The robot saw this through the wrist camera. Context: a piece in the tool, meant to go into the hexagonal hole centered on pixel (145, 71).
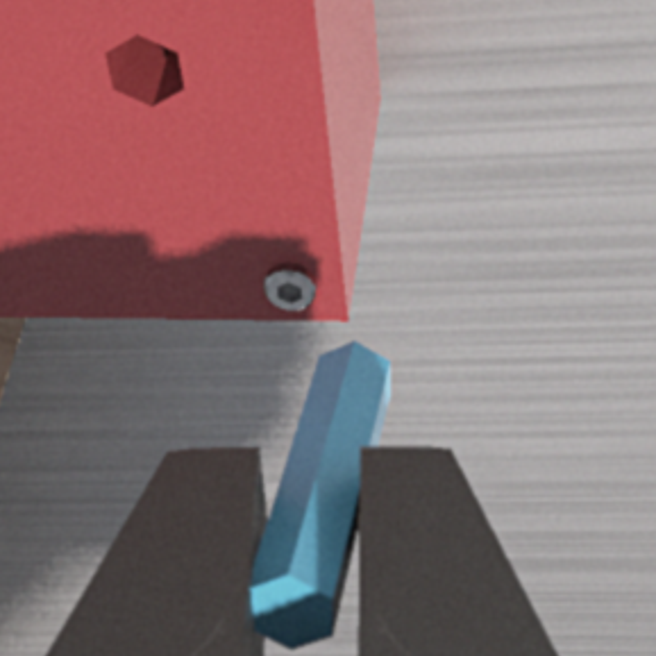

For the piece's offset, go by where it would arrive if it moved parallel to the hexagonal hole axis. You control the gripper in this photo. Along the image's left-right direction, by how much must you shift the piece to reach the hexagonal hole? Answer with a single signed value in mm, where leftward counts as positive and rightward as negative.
+24.5 mm
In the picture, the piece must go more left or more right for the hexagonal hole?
More left
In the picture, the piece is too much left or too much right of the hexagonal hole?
Too much right
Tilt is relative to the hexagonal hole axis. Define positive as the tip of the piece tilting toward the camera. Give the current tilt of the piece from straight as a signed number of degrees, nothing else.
-11.7
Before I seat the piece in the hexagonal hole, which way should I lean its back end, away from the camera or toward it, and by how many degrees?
Away from the camera, by 11.7 degrees.
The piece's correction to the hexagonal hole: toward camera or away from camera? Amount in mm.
Toward camera, 11.7 mm.
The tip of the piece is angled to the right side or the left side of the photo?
It is angled to the right side.
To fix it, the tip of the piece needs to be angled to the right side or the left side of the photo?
It needs to be angled to the left side.
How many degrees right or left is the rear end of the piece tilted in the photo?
5.5° left.
